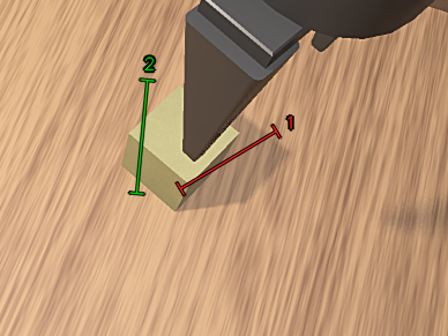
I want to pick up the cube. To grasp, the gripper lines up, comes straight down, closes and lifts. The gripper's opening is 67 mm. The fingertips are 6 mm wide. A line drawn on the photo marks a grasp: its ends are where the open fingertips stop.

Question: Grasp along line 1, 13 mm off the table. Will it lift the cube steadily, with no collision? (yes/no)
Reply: no
